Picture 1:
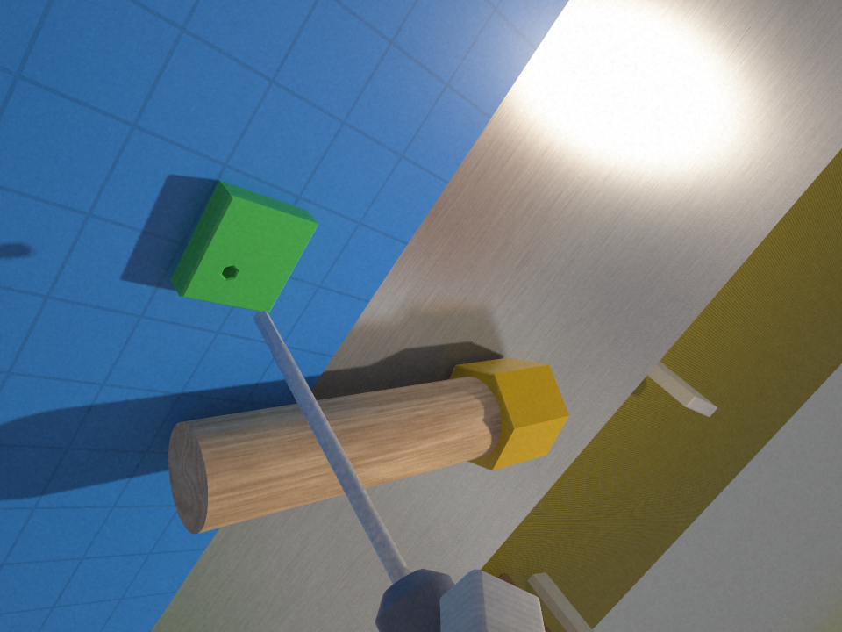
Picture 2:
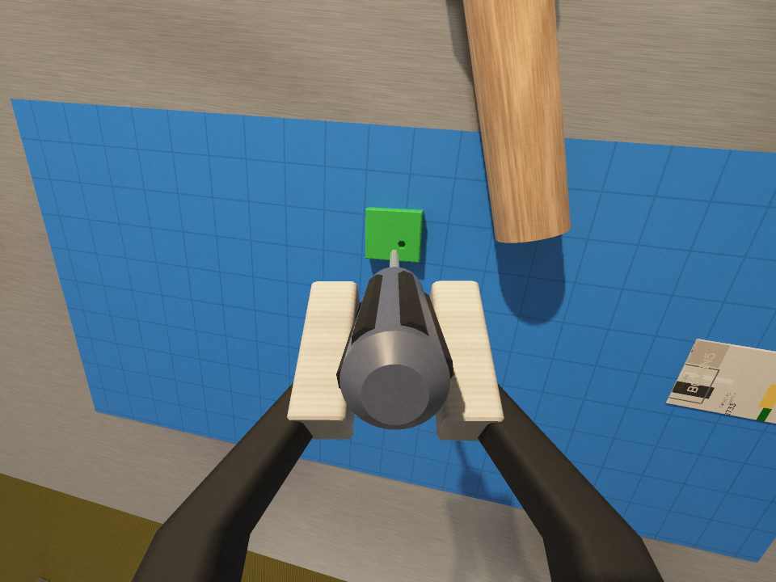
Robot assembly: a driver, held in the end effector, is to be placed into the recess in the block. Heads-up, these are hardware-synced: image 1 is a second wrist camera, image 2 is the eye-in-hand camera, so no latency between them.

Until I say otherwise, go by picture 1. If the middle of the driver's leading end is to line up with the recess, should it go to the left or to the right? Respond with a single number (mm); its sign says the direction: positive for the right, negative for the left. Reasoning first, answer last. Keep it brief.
Tip at (260, 315), recess at (229, 273)
Gap along the axis ≈ 18.1 mm
Pushed straight in, it lands at (230, 271)
Its miss has a component of 1.7 px to the right
Scale that way ≈ 4.35 px/mm
Offset = 1.7 / 4.35 = 0.4 mm
So: -0.4
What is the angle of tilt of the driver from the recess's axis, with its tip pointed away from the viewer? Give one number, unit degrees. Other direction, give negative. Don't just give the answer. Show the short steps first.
If it were straight, the driver would be seen about 43° from end-on
It's seen about 53° from end-on
Its rear end leans 53 - 43 = 10° away from the viewer, so its tip points toward the viewer
So: -10
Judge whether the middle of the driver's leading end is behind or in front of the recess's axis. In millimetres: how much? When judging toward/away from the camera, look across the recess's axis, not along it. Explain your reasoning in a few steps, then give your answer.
Picture 1: tip at (260, 315), recess at (229, 273)
Picture 2: tip at (394, 253), recess at (401, 244)
Let g be the gap along the axis, d the offset away from picture 1's camera, and s the offset to the right in picture 1
s ≈ 0.4 mm
In picture 1 it looks 11.2 mm out along the axis: 0.63 g + 0.78 d = 11.2
In picture 2 it looks 4.8 mm out along the axis: 0.25 g - 0.97 d - 0.08 s = 4.8
Solving: g = 18.2 mm, d = -0.3 mm
So: In front, 0.3 mm
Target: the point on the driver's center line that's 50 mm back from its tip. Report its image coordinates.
(366, 512)
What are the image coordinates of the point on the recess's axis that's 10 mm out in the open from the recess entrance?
(245, 296)
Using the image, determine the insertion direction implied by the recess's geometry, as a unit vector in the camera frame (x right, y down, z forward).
[-0.54, -0.57, 0.62]
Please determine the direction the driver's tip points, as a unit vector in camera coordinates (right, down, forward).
[-0.50, -0.70, 0.50]
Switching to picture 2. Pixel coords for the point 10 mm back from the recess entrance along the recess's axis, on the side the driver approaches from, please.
(398, 249)
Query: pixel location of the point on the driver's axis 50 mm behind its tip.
(394, 279)
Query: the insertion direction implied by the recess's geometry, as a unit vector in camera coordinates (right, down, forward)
[0.19, -0.33, 0.93]
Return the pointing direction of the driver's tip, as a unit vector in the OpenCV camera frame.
[0.02, -0.26, 0.96]
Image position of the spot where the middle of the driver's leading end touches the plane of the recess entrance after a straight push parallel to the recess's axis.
(400, 244)
